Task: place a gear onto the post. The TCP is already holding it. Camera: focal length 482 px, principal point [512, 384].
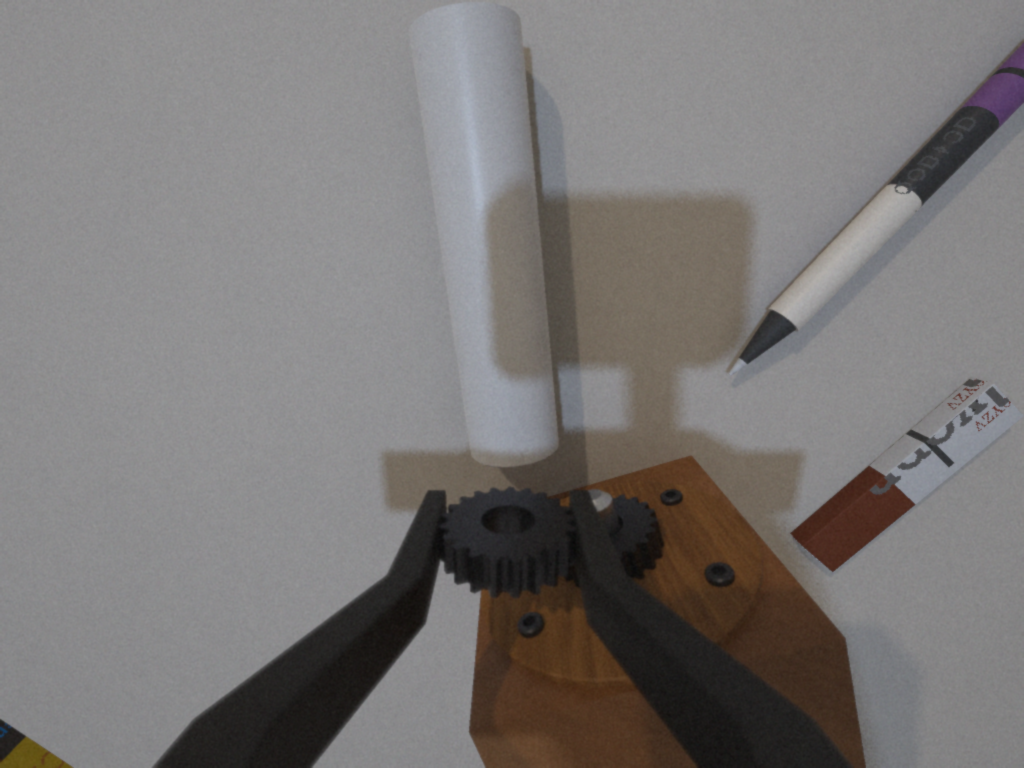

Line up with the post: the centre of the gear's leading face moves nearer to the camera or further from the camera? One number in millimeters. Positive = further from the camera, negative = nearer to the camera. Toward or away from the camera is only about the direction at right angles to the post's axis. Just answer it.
18.0
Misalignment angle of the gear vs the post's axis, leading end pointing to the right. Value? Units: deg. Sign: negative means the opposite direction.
-18
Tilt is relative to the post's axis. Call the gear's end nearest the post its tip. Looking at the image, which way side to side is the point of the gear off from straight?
Left
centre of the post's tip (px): [591, 495]
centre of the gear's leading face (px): [508, 552]
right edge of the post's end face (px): [601, 491]
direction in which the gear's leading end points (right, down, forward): [0.00, 0.96, 0.27]
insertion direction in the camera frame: [0.31, 0.91, 0.27]
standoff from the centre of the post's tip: 4.5 mm
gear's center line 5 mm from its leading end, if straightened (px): [500, 532]
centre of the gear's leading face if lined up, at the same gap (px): [586, 479]
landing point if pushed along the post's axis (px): [514, 569]
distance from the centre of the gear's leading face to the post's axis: 28.6 mm
